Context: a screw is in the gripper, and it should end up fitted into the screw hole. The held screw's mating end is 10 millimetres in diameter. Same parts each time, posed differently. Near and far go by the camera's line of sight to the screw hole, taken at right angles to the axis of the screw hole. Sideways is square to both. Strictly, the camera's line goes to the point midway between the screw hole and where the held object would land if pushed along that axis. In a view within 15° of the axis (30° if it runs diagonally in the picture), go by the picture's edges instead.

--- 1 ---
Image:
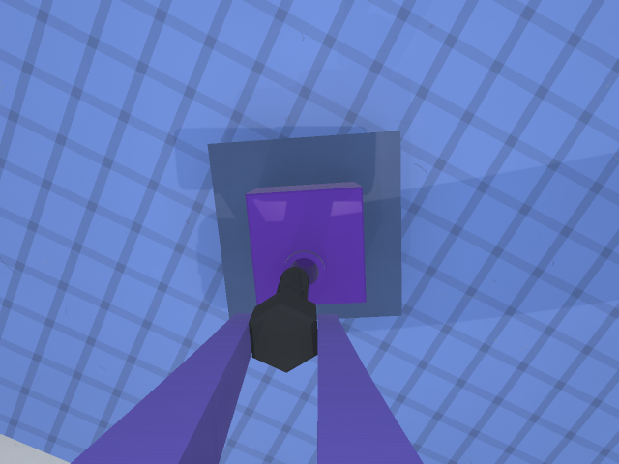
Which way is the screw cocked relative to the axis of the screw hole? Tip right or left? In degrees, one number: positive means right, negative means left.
0

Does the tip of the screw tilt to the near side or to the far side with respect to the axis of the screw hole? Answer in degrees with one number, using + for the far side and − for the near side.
0
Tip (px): (294, 279)

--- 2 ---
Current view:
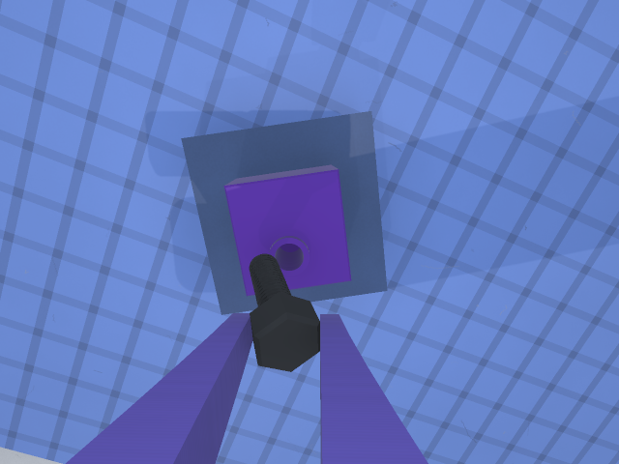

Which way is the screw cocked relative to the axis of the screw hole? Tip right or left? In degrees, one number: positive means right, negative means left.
-15

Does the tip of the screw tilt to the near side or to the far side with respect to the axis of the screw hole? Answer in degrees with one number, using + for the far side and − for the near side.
-6
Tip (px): (263, 266)

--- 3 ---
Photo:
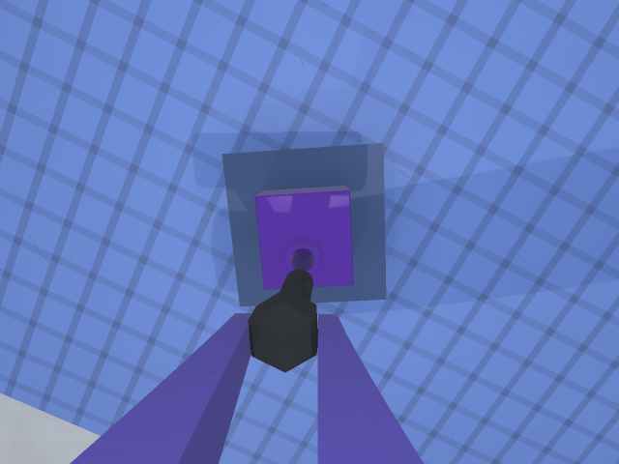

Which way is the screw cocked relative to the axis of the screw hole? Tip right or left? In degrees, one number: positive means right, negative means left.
3

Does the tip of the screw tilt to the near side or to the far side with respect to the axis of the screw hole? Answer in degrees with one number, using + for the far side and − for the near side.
1
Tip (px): (299, 282)

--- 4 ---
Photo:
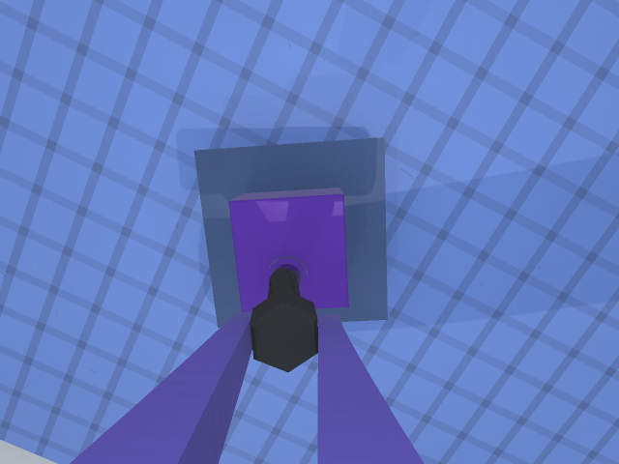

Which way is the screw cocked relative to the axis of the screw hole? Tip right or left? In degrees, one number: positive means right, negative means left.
-6

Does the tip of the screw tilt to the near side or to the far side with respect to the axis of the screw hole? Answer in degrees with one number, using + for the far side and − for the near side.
2
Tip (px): (283, 281)

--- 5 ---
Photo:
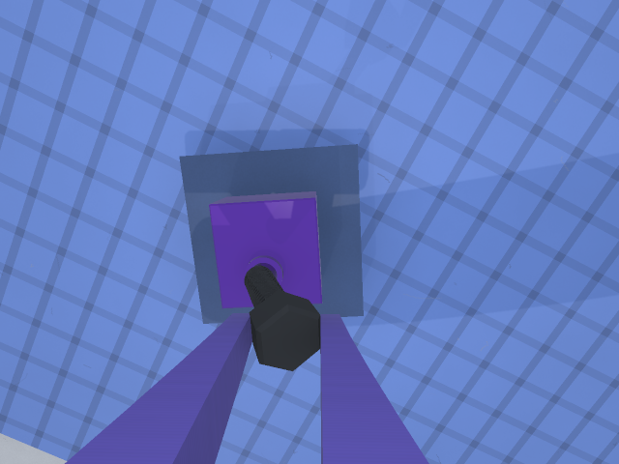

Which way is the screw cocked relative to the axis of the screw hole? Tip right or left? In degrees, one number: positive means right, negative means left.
-20
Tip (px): (258, 278)

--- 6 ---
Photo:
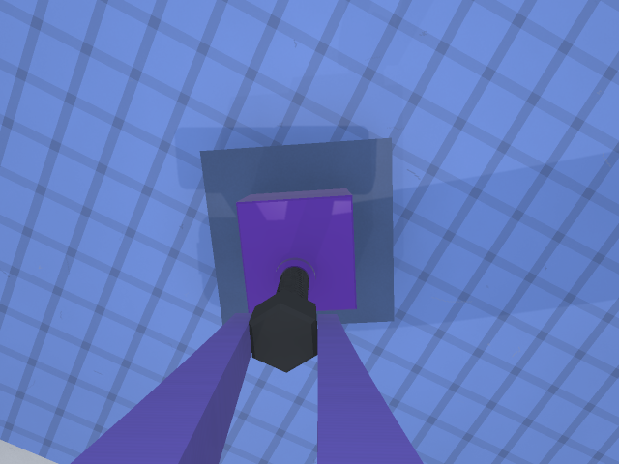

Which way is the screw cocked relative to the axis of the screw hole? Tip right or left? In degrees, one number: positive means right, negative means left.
0

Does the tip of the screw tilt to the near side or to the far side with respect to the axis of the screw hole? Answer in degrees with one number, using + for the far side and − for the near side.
0
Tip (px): (294, 279)

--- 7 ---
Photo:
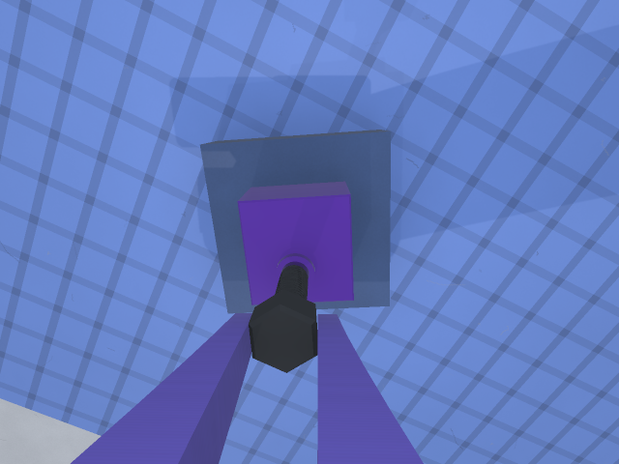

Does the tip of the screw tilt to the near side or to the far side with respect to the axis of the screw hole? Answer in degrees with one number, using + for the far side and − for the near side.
5
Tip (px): (294, 277)

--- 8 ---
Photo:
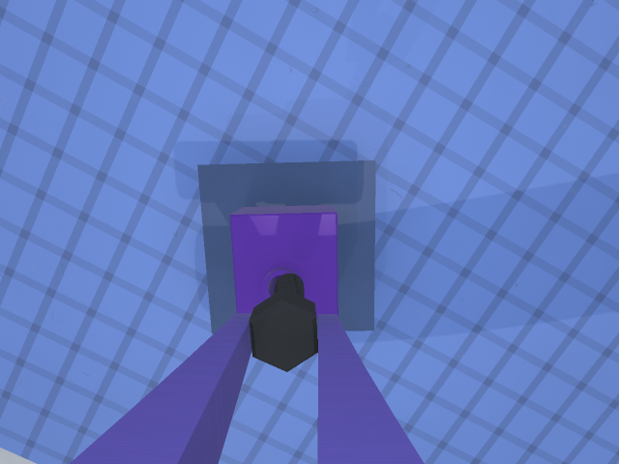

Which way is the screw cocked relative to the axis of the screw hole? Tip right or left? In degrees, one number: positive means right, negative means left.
-1

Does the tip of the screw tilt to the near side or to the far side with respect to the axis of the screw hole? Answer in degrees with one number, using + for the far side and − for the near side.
3
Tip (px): (289, 286)
